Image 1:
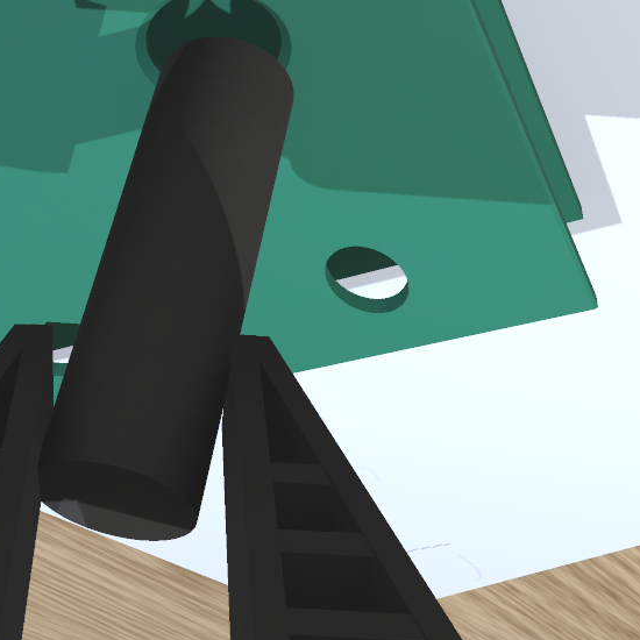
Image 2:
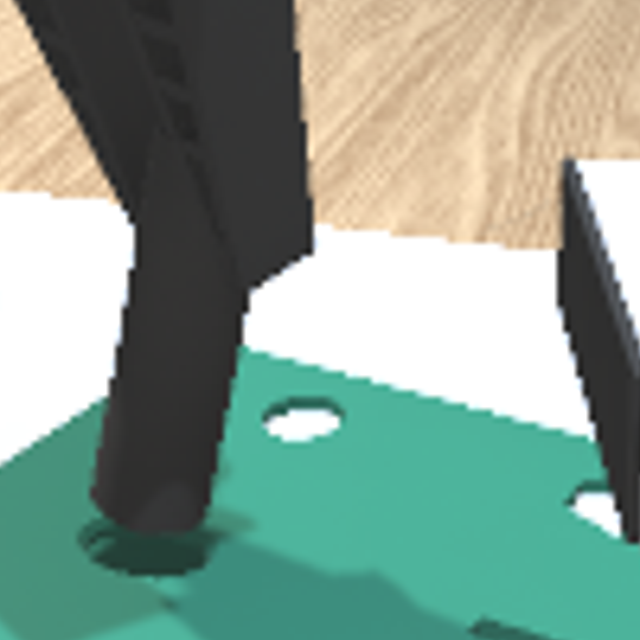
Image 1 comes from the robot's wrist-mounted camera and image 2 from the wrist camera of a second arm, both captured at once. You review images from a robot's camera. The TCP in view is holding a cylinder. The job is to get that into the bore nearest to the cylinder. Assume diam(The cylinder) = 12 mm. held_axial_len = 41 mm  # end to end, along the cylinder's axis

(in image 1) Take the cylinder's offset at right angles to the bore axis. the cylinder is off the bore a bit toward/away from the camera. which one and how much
away, 0.8 mm
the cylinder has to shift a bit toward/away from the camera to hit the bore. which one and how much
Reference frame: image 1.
toward, 0.8 mm
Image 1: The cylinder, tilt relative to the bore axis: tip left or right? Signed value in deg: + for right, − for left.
9
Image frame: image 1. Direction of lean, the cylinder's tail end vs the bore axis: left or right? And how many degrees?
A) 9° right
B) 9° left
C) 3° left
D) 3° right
B
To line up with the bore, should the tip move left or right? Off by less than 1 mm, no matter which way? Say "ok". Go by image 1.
left
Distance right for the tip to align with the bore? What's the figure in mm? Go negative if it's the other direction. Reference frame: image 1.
-1.4
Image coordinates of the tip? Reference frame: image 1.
(226, 89)
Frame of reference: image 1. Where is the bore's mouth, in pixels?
(212, 50)
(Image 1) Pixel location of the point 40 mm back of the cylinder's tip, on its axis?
(115, 494)
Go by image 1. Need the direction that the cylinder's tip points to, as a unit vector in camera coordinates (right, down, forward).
[0.24, -0.82, 0.52]
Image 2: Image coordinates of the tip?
(149, 499)
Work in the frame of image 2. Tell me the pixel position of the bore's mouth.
(147, 543)
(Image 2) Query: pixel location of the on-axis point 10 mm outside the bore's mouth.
(154, 450)
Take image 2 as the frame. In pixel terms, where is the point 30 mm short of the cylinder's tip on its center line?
(199, 232)
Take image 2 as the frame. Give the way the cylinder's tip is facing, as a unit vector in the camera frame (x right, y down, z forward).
[-0.16, 0.93, 0.34]
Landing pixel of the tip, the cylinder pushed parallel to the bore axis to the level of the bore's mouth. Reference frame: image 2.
(146, 536)
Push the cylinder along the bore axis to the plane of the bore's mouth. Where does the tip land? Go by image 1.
(227, 57)
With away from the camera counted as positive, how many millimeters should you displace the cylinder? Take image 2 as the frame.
-1.6 mm
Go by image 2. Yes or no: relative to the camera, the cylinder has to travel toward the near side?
Yes
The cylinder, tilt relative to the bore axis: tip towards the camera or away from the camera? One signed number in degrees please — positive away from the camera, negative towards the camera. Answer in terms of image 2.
7
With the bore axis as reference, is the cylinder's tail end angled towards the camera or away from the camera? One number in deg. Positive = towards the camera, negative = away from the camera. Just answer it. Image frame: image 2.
7
